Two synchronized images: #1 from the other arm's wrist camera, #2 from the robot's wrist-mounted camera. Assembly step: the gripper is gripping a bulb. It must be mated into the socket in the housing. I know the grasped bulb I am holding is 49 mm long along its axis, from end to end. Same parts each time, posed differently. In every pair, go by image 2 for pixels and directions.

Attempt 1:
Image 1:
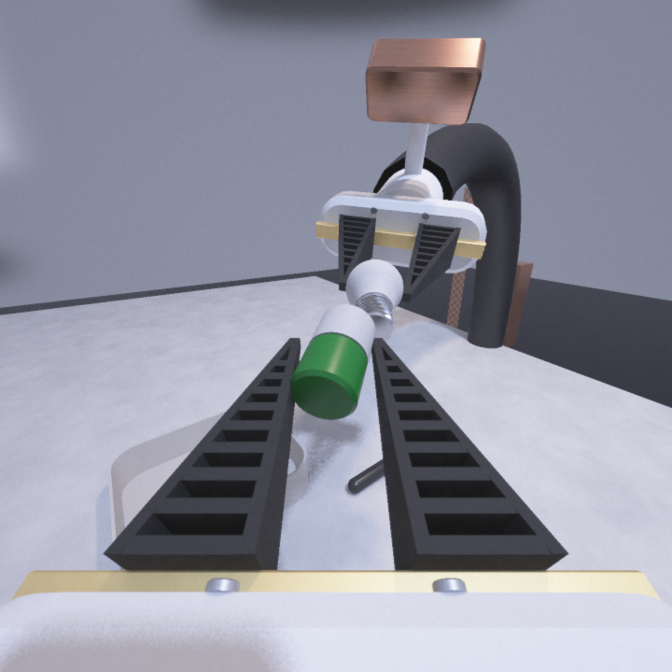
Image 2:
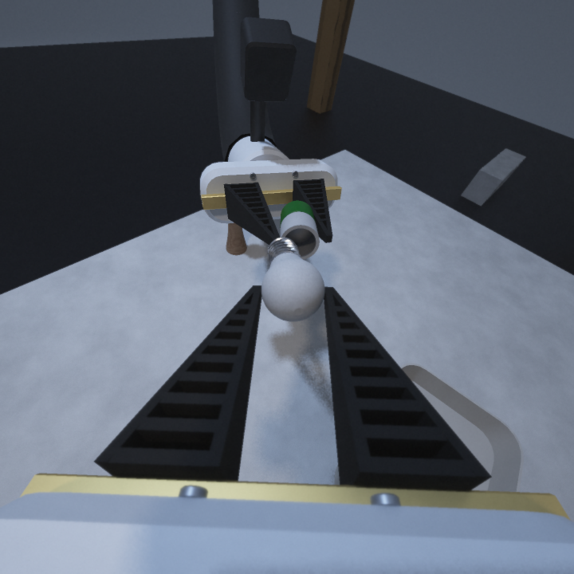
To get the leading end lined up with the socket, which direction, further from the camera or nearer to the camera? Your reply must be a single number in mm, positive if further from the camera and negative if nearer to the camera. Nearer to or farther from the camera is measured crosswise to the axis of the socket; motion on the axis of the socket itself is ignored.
-1

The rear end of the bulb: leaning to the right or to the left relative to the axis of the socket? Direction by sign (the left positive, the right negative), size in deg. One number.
-8
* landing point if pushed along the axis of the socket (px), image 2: (282, 246)
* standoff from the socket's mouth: 4 mm

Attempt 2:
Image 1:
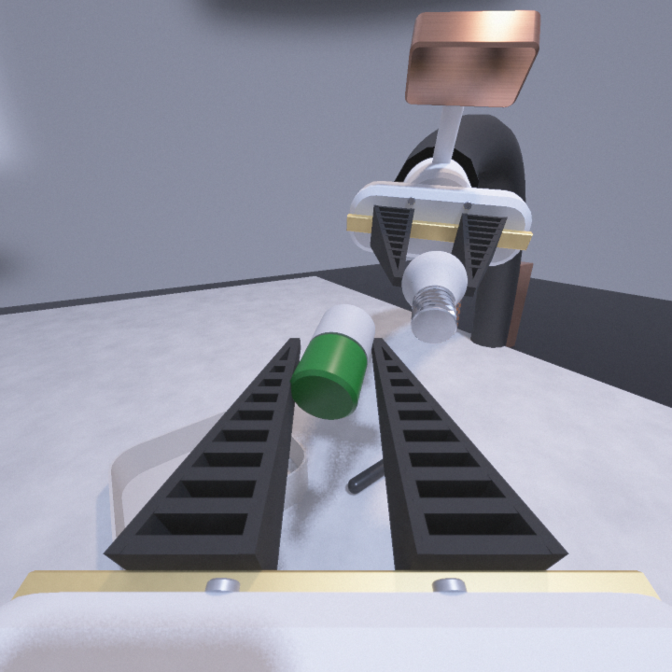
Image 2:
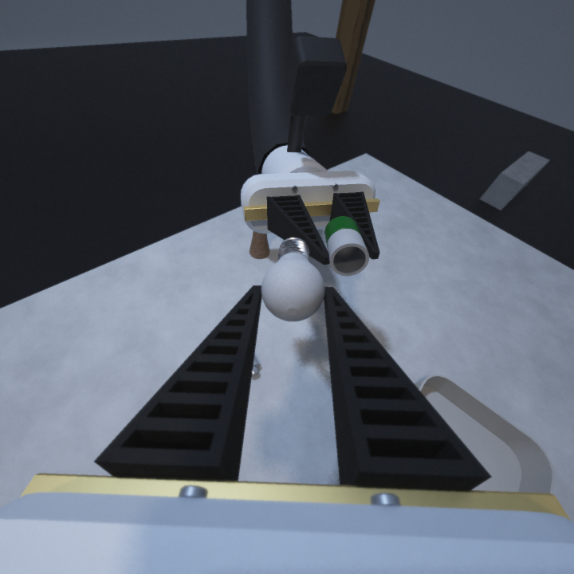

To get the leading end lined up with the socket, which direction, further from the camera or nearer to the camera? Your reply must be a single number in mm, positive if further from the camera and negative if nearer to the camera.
13

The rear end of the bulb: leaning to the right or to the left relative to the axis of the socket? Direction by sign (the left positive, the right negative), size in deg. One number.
0
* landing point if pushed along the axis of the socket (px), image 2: (293, 249)
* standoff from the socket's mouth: 1 mm
